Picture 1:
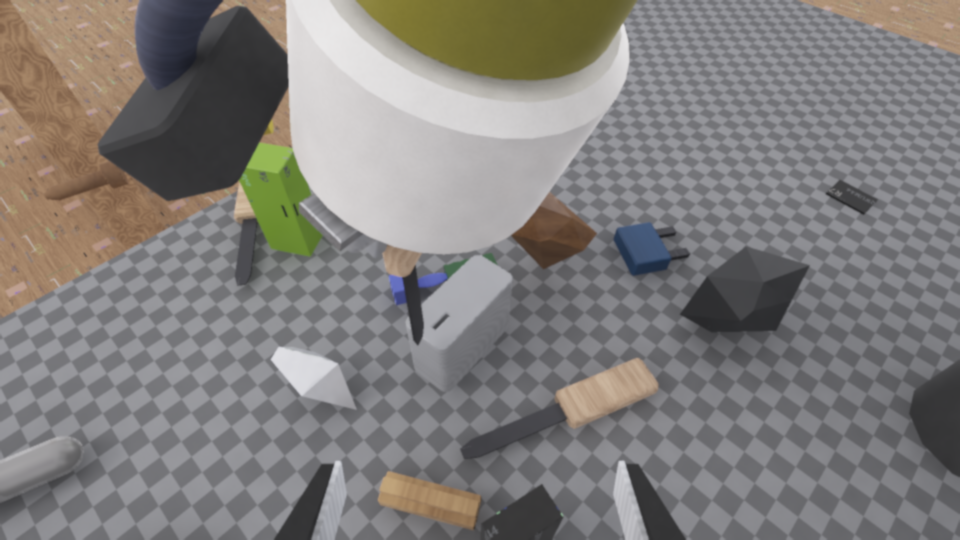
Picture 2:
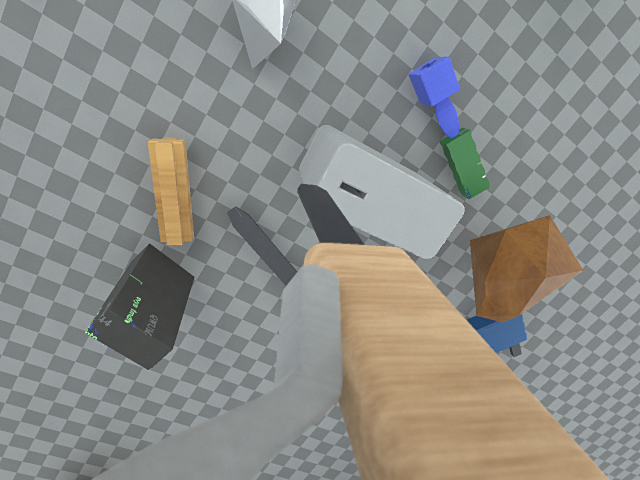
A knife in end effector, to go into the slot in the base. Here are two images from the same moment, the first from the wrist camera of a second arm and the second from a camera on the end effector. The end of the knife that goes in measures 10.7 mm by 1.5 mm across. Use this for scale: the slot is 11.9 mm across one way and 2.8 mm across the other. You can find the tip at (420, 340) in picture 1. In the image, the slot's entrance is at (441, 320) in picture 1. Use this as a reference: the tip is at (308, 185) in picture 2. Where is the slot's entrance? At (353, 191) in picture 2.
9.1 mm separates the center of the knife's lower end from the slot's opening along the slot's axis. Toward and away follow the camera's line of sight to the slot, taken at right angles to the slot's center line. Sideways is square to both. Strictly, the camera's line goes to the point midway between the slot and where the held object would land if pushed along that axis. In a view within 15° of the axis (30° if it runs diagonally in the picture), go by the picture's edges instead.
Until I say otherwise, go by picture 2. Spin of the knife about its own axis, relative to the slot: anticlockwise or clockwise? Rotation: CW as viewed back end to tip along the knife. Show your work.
Across its tip, its midline runs from (300, 184) to (316, 186)
Matched to the slot, that would run from (301, 182) to (315, 188)
So it's rolled about 20° anticlockwise
Final answer: Anticlockwise
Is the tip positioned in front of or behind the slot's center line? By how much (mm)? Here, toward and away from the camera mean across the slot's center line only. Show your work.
Picture 2: tip at (308, 185), slot at (353, 191)
Picture 1: tip at (420, 340), slot at (441, 320)
Let g be the gap along the axis, d the offset away from picture 2's camera, and s the offset to the right in picture 2
s ≈ -13.9 mm
In picture 2 it looks -12.1 mm out along the axis: 0.38 g + 0.92 d + 0.11 s = -12.1
In picture 1 it looks -9.2 mm out along the axis: 0.55 g + 0.19 d + 0.82 s = -9.2
Solving: g = 9.3 mm, d = -15.3 mm
Final answer: 15.3 mm in front
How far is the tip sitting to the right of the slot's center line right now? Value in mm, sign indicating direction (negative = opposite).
-13.9
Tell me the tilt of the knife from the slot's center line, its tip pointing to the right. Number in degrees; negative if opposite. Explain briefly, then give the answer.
Tip at (308, 185)
50 mm back along its center line: (339, 238)
If it were straight, that would be at (332, 241)
The difference has a component of 7.2 px to the right
At about 3.88 px/mm, that's 7.2 / 3.88 = 1.9 mm
Its back end leans asin(1.9 / 50) = 2° that way, so its tip points to the left
Final answer: -2
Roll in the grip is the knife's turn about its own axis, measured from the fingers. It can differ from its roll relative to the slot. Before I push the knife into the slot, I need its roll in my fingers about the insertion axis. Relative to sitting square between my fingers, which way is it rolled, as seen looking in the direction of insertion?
Counterclockwise
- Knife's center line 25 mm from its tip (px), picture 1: (415, 312)
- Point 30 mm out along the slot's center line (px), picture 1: (437, 289)
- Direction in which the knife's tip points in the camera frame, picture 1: [0.00, 0.65, 0.76]
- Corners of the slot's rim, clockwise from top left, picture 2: (342, 182), (367, 194), (363, 200), (339, 188)
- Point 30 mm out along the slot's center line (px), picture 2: (373, 217)
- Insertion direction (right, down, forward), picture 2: [-0.15, -0.42, 0.90]
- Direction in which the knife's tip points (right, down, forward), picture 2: [-0.18, -0.40, 0.90]
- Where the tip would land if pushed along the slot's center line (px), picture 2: (305, 178)
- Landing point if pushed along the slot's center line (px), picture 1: (421, 349)
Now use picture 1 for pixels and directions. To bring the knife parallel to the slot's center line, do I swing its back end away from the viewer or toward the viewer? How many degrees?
2° toward
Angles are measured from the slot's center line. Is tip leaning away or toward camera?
toward
